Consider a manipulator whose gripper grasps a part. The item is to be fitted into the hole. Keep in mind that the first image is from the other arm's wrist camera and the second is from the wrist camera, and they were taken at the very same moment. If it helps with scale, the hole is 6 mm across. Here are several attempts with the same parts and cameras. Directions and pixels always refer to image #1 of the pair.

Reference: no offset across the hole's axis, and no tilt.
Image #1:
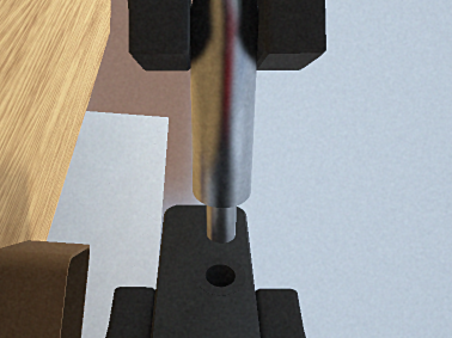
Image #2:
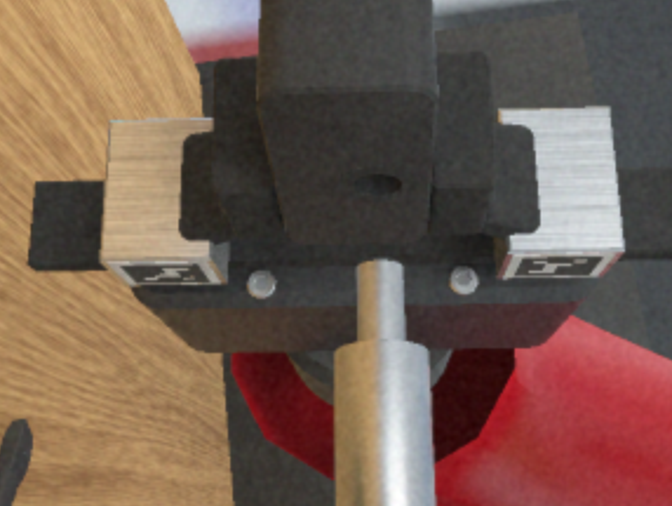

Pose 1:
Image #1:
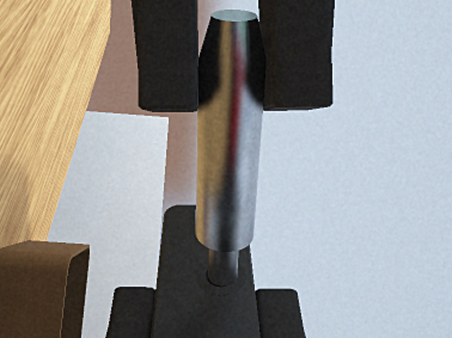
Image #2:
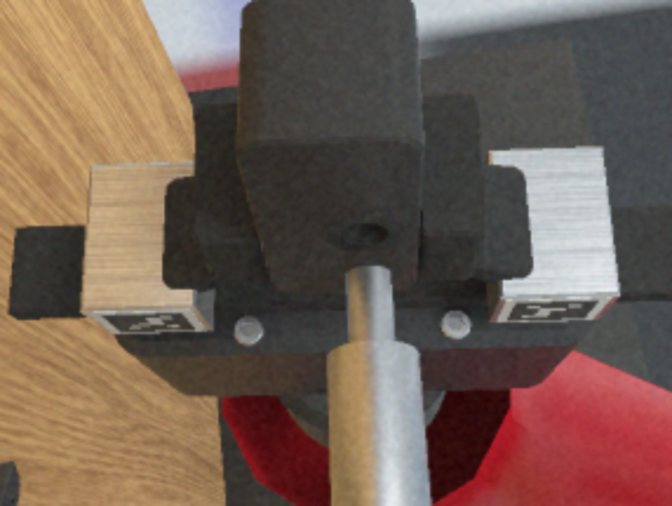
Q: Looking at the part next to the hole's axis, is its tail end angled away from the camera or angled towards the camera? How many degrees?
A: away, 3°
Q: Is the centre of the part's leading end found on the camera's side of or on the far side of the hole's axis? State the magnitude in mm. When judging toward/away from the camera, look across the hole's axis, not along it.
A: camera's side, 4 mm
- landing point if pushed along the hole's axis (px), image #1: (222, 290)
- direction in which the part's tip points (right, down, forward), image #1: [0.00, 0.92, 0.40]
